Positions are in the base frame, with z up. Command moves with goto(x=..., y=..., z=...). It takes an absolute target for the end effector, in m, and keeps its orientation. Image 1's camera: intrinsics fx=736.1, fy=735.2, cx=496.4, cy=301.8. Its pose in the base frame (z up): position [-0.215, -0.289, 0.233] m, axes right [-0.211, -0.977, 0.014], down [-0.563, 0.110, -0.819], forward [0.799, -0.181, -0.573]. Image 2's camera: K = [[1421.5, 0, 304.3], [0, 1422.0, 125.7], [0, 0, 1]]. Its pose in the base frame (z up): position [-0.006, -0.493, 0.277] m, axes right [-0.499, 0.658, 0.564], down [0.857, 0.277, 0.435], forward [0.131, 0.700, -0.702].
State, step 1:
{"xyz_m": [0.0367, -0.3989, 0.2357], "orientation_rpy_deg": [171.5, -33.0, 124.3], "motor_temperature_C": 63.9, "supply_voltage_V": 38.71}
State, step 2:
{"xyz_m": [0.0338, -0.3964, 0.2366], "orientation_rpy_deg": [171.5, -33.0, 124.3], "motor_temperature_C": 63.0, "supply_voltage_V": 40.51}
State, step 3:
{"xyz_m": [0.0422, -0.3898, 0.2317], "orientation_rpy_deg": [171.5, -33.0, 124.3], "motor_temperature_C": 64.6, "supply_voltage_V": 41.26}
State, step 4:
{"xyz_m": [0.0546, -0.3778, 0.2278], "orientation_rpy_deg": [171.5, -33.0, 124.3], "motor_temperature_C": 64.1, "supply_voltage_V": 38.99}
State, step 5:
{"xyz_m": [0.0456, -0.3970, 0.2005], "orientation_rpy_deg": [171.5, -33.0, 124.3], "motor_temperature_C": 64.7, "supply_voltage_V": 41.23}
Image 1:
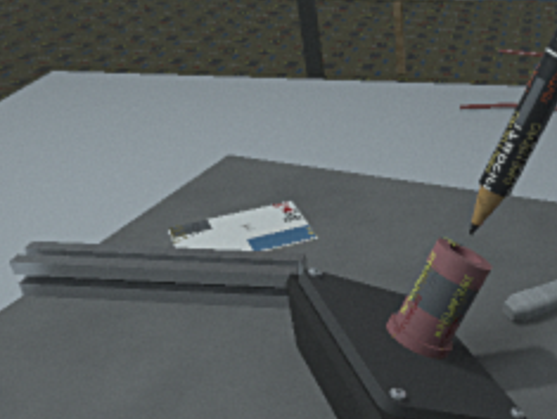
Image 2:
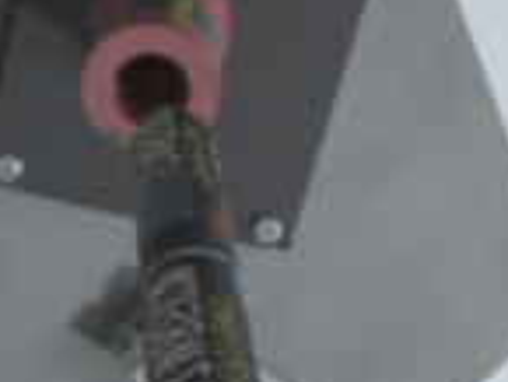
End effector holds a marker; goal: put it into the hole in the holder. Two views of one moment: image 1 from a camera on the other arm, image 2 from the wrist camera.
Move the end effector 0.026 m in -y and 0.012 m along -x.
goto(x=0.0336, y=-0.4230, z=0.2005)
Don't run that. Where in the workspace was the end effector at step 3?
[0.0422, -0.3898, 0.2317]
